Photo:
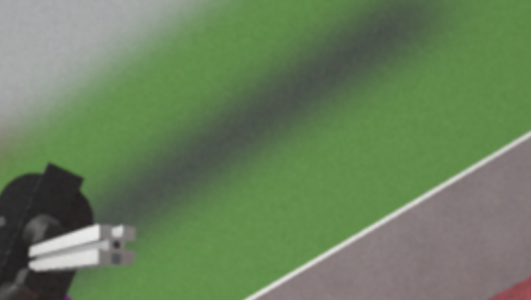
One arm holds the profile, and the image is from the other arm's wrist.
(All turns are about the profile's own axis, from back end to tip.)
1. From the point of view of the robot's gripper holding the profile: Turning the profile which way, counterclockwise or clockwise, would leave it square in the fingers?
Counterclockwise

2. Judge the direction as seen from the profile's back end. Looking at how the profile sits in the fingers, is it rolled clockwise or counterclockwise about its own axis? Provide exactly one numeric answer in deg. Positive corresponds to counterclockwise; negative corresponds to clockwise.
-22

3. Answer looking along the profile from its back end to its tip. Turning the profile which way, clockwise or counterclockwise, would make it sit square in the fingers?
Counterclockwise

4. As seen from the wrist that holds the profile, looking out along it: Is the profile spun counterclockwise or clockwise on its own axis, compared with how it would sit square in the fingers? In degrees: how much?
Clockwise, 22°
